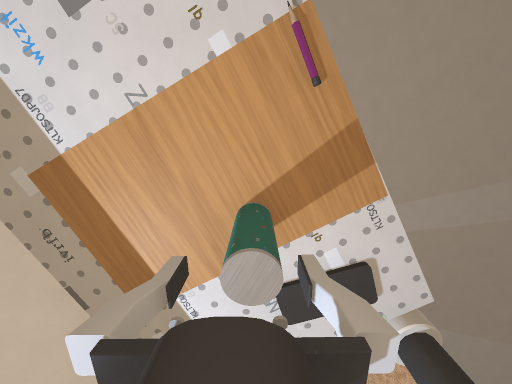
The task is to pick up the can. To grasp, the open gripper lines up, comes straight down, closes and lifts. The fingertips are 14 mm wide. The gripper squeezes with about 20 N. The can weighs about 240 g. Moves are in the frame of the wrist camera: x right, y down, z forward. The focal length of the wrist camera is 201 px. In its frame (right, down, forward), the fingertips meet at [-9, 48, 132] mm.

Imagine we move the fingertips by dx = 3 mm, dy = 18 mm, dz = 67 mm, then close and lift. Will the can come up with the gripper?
Yes.
